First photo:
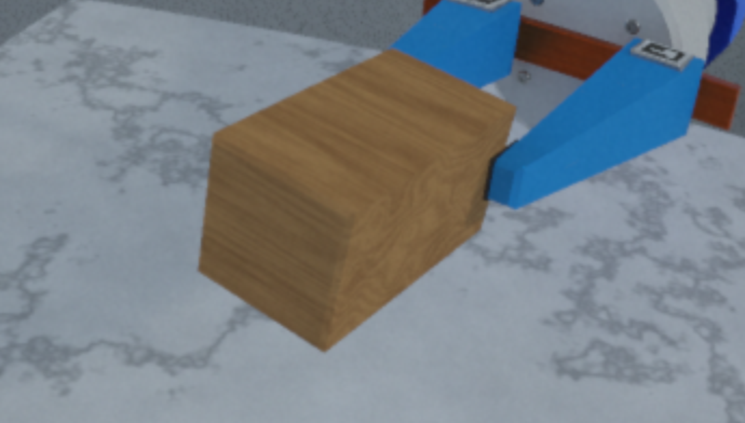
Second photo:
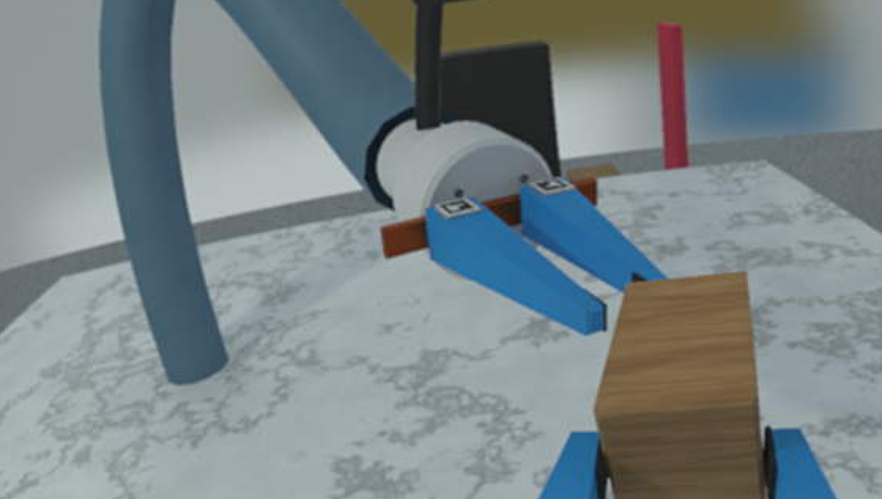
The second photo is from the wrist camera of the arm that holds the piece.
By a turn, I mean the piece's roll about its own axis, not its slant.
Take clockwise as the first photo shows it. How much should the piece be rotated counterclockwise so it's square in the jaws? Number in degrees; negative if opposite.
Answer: 7
